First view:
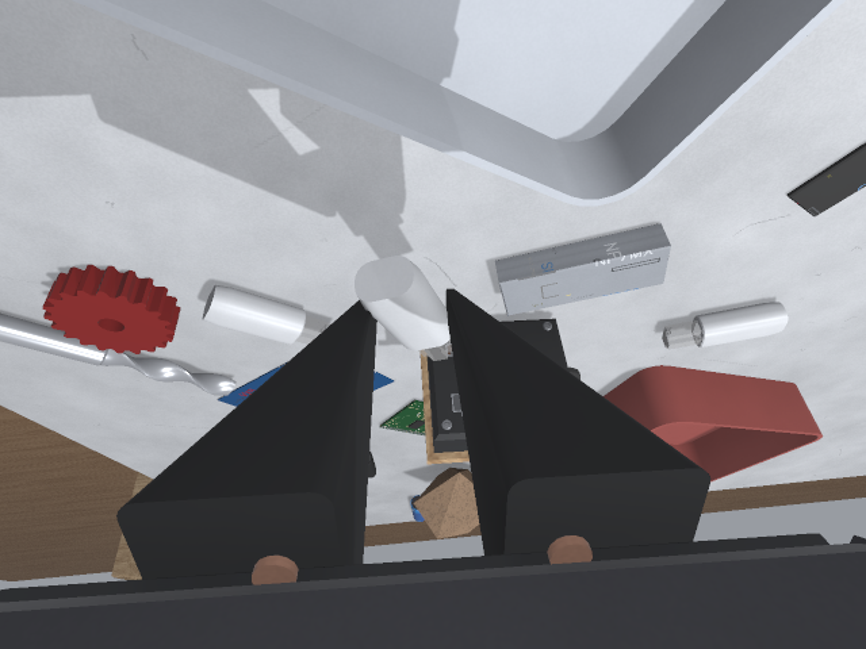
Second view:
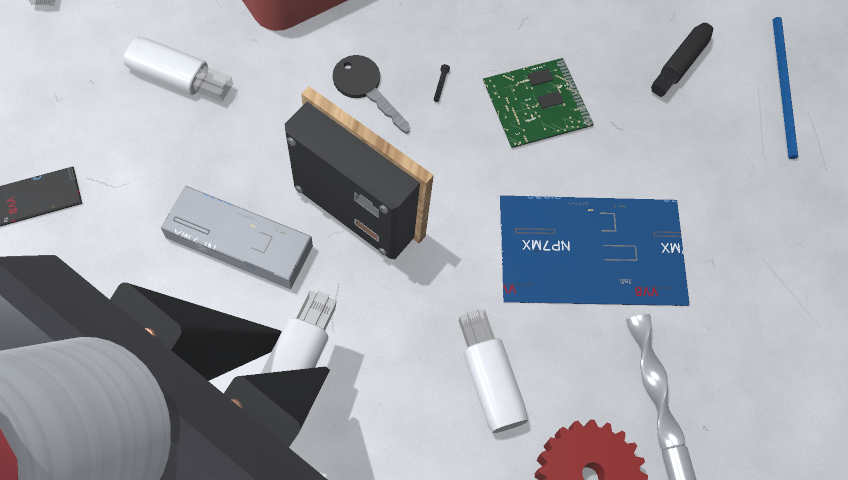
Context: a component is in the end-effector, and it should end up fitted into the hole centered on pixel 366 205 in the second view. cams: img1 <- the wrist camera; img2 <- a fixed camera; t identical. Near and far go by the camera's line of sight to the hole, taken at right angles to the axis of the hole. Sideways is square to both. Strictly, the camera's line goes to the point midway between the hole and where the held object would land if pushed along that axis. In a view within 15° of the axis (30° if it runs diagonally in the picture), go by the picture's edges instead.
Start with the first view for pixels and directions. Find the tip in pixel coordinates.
(439, 345)
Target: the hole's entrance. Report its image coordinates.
(467, 402)
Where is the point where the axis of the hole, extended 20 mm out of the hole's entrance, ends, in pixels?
(471, 379)
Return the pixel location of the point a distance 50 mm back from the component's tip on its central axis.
(386, 282)
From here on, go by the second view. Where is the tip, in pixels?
(323, 299)
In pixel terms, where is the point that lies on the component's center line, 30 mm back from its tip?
(292, 361)
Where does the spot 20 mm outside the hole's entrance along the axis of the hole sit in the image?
(335, 238)
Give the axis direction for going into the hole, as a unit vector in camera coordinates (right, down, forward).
[0.61, -0.71, 0.35]
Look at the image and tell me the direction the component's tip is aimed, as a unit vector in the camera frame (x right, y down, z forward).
[0.33, -0.77, 0.55]
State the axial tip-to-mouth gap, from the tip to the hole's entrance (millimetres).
43.0 mm
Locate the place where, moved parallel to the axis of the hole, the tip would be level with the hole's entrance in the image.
(389, 224)
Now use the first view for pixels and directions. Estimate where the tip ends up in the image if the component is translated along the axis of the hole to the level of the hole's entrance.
(437, 398)
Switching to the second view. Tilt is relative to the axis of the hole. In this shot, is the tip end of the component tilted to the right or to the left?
It's tilted to the left.
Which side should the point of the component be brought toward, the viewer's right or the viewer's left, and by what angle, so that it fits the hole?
The viewer's right, 14°
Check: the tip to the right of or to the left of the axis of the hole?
right
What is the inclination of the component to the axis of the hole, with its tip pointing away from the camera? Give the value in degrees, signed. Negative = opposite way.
+15
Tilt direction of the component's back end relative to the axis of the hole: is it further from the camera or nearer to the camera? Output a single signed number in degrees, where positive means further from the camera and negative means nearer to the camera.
-15
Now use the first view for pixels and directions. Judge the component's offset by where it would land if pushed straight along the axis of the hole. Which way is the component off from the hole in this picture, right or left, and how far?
Left, 12.6 mm
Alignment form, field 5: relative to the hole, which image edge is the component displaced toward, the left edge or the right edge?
Left edge
